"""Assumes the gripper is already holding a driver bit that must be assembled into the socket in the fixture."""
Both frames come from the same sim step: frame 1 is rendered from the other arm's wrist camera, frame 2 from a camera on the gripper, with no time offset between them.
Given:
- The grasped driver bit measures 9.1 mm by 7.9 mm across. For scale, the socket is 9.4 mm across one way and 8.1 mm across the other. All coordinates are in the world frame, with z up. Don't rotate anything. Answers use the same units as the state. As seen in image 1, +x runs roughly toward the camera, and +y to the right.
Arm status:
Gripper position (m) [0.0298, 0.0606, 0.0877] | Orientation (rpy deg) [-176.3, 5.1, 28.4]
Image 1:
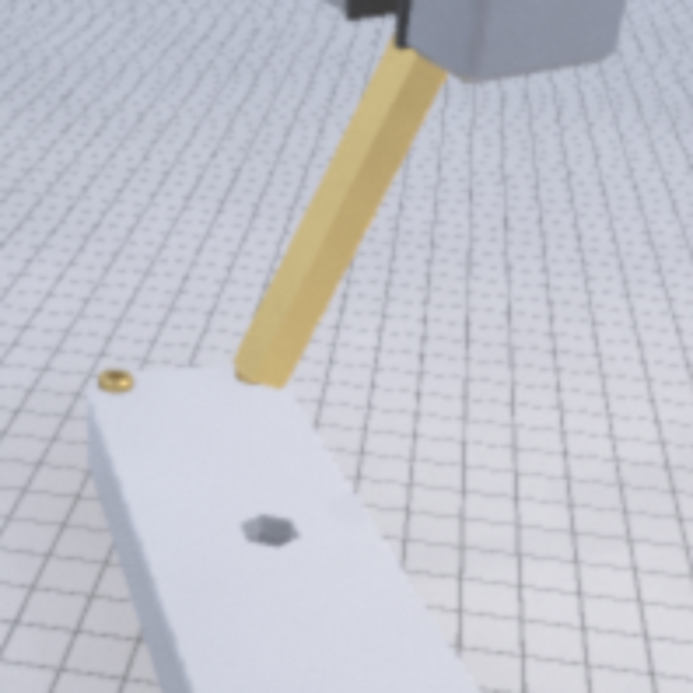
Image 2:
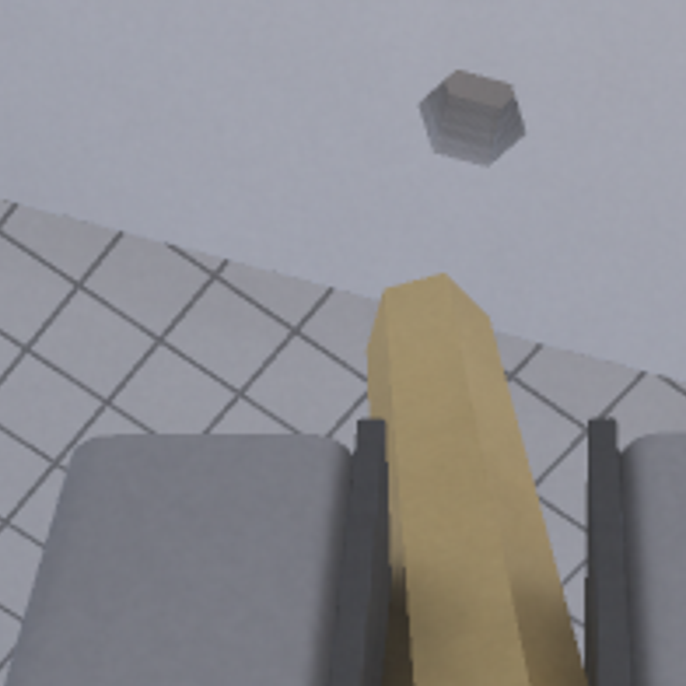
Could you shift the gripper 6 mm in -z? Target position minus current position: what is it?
[0.0000, 0.0000, -0.0060]
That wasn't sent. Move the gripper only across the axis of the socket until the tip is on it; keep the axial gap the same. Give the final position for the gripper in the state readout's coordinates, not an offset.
[0.0283, 0.0639, 0.0877]
